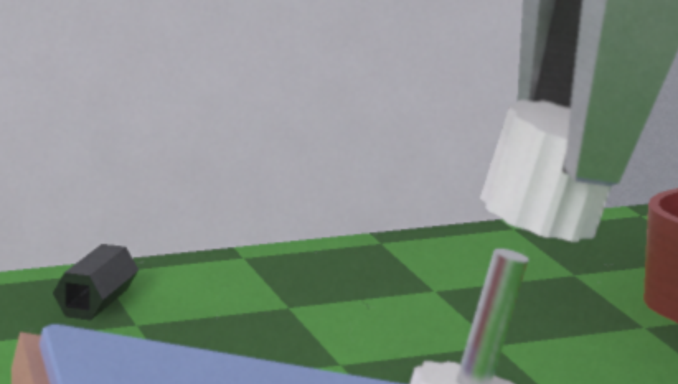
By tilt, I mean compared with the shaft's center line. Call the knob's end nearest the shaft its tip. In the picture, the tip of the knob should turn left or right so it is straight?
right
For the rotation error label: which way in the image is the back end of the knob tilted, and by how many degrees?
Right, 1.7°
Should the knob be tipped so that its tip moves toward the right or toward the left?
Its tip should move toward the right.
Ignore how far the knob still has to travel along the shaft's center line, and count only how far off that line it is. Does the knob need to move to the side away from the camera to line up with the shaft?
No
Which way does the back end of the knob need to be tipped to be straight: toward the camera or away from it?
The back end needs to be tipped away from the camera.
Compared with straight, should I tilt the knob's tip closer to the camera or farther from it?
Closer to the camera.
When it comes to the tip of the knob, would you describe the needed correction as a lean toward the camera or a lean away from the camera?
Toward
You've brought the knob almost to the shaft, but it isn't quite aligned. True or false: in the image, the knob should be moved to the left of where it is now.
True
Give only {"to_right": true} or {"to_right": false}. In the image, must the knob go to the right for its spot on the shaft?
{"to_right": false}
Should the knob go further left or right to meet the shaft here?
left
